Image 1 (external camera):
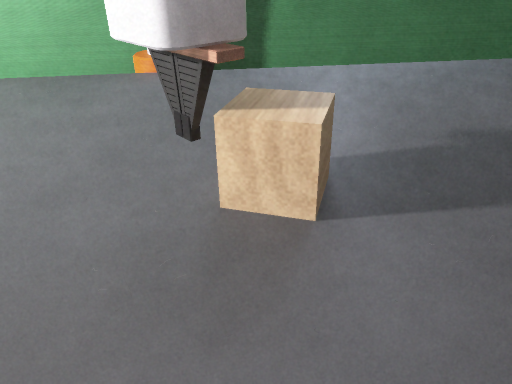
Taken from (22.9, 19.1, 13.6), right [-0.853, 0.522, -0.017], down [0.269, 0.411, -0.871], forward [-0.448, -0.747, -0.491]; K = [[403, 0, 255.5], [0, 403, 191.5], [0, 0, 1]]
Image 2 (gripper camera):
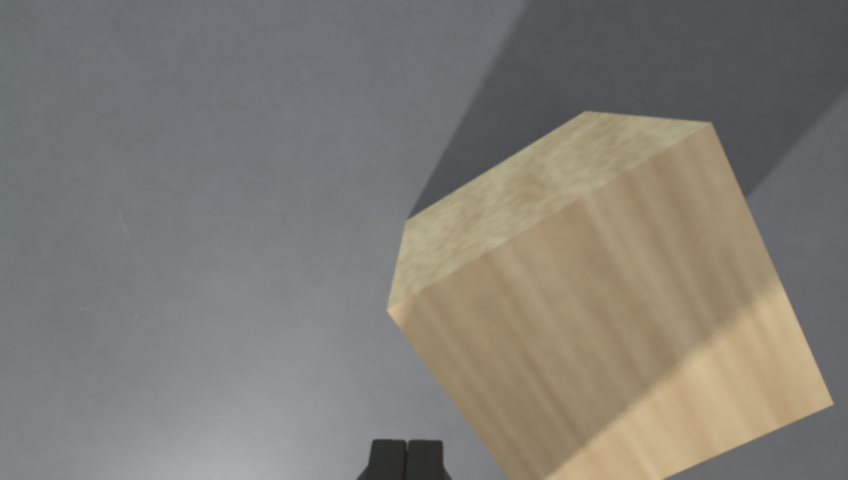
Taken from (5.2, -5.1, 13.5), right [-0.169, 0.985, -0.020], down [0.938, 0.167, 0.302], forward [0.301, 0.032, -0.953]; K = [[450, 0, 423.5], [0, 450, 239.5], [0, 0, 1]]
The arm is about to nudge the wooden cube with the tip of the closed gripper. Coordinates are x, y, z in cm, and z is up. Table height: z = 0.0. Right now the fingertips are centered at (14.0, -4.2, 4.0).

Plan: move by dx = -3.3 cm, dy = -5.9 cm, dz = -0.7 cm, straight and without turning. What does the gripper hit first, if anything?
Nothing

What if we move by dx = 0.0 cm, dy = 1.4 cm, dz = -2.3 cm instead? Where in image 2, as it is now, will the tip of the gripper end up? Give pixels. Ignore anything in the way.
(456, 402)
